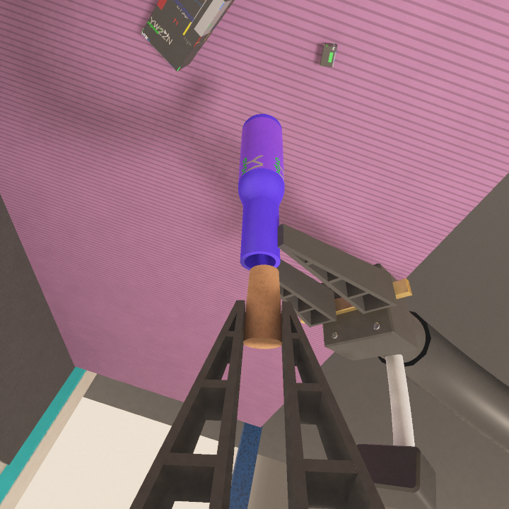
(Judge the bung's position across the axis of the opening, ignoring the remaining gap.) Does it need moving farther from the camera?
Yes.
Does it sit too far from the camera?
No.
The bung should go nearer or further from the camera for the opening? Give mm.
Further, 4 mm.
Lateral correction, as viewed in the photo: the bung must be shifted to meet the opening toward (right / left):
Left
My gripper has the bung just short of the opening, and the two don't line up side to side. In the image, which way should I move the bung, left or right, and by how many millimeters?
Left, 2 mm
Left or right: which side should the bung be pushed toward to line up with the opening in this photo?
left
